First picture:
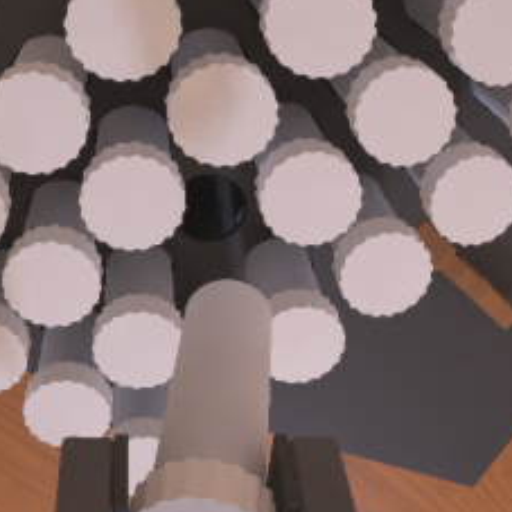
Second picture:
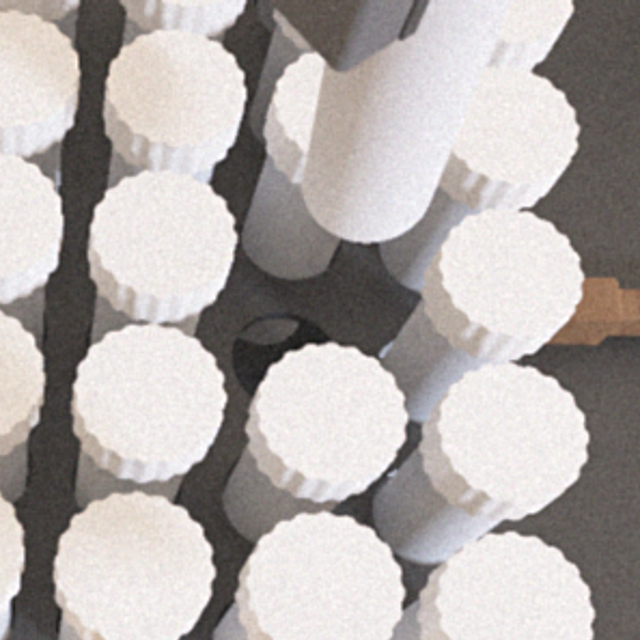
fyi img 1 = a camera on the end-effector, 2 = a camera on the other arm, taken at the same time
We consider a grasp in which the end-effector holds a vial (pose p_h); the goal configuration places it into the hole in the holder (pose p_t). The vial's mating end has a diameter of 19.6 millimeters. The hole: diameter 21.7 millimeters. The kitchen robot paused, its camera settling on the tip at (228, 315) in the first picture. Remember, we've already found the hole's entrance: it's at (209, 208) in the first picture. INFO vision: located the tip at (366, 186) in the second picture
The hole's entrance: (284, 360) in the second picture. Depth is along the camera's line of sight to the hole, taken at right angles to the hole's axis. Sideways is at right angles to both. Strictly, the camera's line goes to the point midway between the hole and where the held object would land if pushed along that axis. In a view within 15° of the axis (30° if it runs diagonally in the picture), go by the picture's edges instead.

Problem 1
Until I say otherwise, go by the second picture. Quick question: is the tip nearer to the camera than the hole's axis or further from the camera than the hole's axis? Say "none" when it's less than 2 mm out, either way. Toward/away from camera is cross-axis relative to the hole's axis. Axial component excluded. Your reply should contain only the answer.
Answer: none
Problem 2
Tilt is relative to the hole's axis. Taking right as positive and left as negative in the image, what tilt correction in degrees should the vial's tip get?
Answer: -5°
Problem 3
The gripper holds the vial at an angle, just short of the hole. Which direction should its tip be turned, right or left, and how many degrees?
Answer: Left, 5 degrees
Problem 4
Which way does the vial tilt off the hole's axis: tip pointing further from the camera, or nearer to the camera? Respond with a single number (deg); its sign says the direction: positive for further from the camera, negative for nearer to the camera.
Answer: 7
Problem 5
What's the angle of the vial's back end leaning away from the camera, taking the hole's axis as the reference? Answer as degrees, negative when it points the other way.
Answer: -7
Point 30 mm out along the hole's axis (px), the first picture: (218, 260)
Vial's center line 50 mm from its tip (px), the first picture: (210, 464)
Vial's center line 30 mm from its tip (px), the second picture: (403, 59)
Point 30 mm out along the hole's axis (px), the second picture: (323, 281)
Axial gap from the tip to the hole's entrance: 0.057 m
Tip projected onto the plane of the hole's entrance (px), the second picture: (282, 358)
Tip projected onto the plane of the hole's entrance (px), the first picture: (209, 206)
